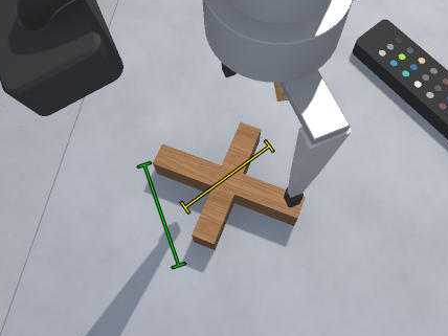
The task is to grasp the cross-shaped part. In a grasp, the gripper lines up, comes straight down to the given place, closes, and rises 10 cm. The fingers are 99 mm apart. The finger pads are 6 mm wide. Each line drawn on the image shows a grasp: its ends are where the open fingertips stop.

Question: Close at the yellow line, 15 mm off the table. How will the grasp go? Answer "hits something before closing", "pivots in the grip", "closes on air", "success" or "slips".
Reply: success
